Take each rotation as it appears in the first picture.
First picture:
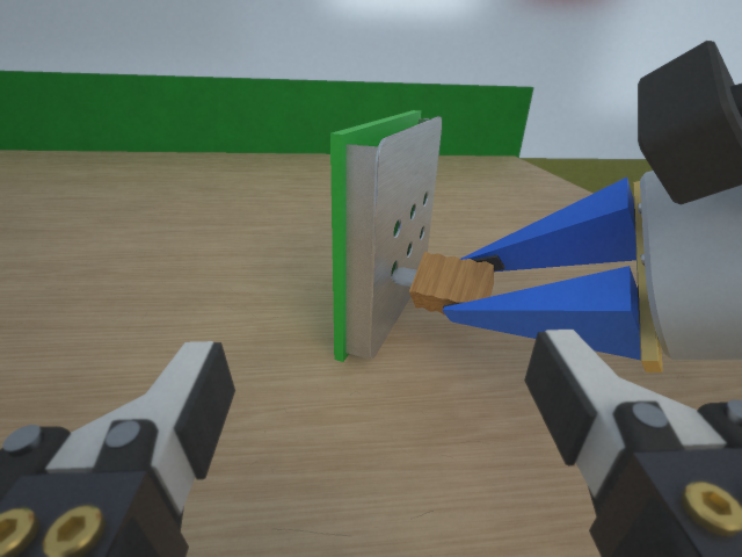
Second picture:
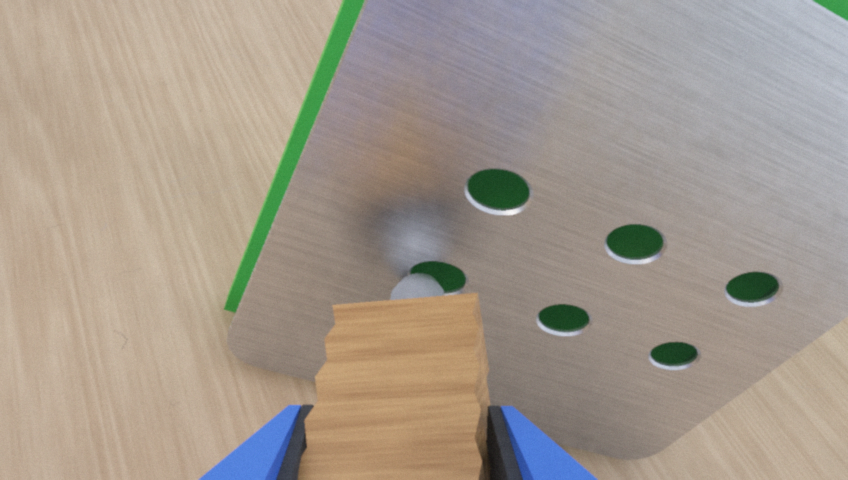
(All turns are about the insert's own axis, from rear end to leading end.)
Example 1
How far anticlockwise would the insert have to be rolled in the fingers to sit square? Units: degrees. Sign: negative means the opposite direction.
-10.8

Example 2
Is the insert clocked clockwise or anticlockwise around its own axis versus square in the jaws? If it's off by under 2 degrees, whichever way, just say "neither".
anticlockwise
